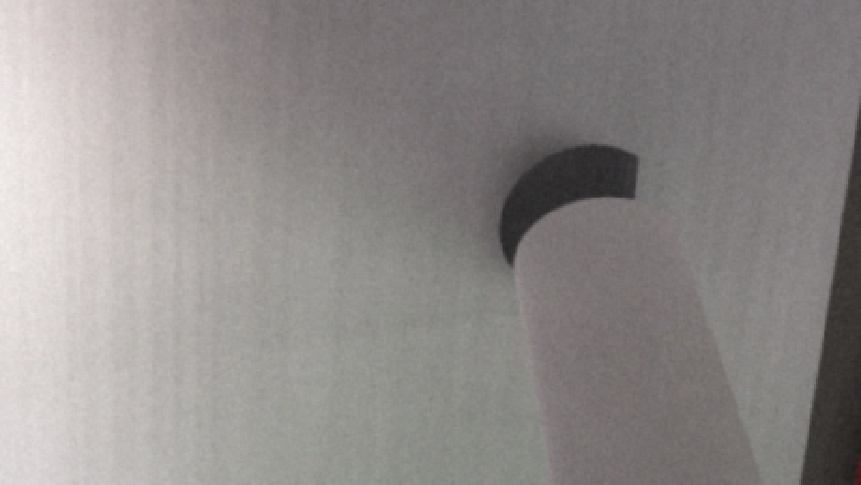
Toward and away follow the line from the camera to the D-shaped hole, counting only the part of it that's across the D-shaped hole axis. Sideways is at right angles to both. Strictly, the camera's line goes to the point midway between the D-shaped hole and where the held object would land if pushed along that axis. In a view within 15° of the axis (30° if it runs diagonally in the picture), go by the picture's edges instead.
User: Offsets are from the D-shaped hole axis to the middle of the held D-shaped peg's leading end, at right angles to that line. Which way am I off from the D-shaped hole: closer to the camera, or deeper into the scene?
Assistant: Deeper into the scene.
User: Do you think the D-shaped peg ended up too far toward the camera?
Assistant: No
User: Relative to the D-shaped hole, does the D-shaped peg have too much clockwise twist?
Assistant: Yes.
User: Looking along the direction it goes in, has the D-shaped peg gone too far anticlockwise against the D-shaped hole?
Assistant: No
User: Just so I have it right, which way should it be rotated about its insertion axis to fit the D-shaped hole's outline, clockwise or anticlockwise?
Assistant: Anticlockwise
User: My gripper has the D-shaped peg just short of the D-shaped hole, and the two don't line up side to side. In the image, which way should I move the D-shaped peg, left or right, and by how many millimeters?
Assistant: Right, 1.3 mm
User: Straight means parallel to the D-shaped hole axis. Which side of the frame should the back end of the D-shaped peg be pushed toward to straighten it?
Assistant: Right
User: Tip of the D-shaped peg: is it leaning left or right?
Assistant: Right.
